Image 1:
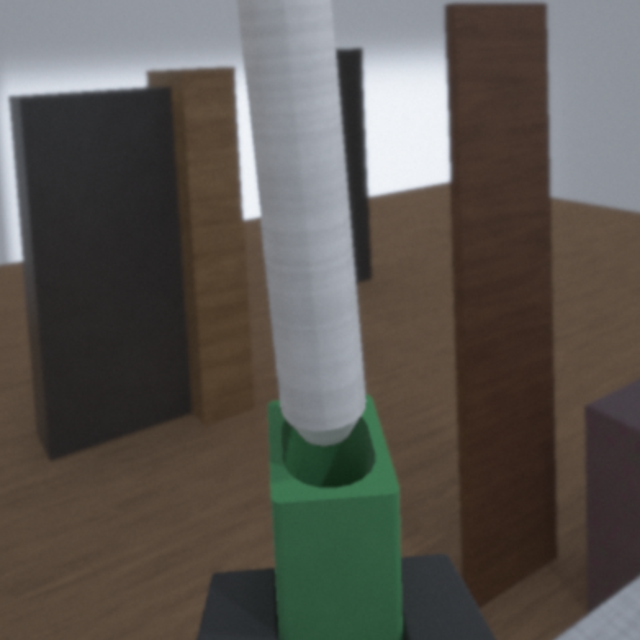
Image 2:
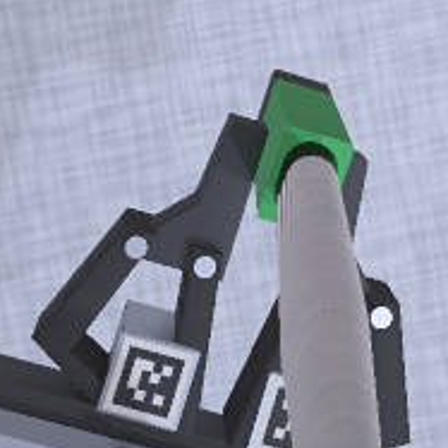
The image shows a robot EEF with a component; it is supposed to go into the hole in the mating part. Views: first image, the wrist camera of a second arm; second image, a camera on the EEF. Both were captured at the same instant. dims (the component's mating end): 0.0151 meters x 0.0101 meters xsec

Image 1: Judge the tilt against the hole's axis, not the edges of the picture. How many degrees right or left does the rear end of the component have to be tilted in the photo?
3° right.

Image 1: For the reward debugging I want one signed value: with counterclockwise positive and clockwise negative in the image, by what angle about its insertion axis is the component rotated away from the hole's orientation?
-2°
